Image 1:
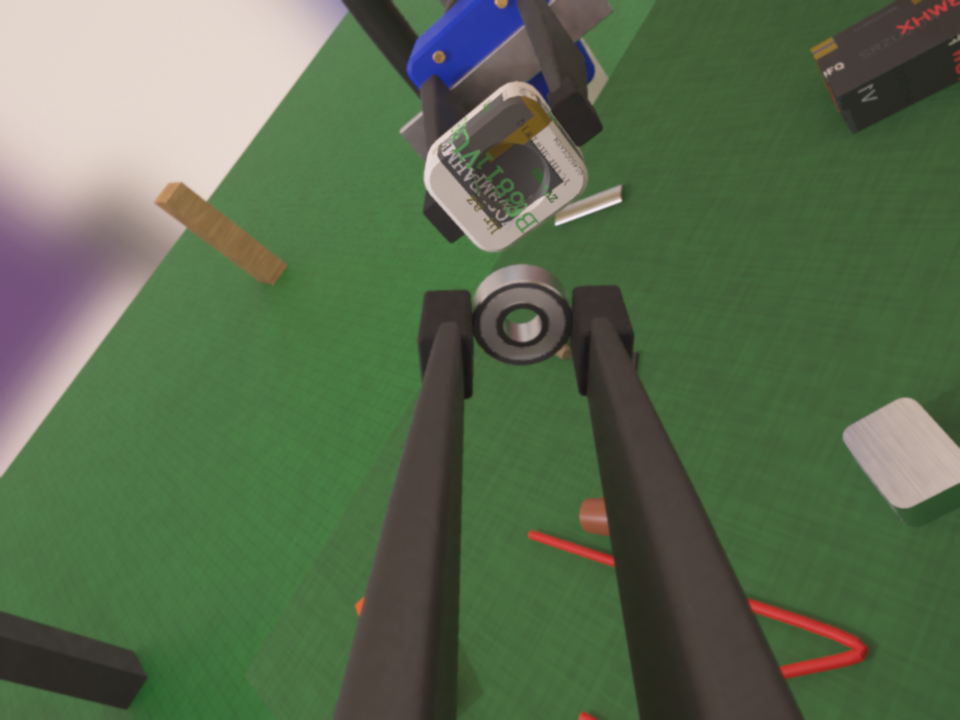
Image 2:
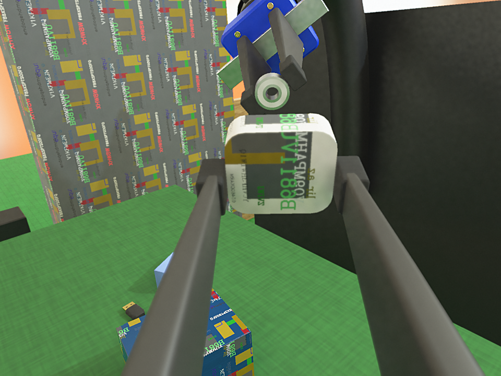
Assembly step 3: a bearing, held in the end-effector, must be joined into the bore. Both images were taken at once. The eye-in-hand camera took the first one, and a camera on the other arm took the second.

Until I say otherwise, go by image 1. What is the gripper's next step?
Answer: It's lined up and straight, so slide it straight in.
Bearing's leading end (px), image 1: [520, 308]
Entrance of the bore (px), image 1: [510, 179]
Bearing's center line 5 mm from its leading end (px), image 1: [522, 321]
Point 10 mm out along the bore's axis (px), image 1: [511, 193]
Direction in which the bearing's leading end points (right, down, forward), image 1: [0.00, -0.57, 0.82]
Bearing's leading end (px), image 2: [272, 93]
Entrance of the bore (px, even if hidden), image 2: [275, 154]
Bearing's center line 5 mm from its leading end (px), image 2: [271, 90]
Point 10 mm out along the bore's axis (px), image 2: [275, 143]
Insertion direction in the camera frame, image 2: [-0.03, 0.56, -0.83]
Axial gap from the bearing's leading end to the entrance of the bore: 69.3 mm
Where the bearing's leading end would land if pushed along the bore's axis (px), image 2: [275, 154]
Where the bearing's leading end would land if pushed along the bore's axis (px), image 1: [510, 179]
